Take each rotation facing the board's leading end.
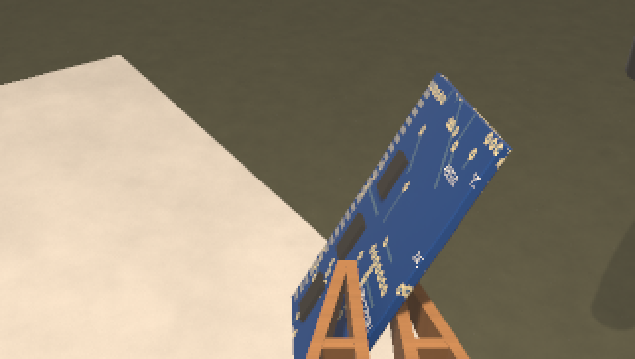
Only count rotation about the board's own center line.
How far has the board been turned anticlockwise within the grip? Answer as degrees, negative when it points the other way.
29.9
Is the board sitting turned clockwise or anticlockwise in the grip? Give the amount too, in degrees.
Anticlockwise, 29.9°
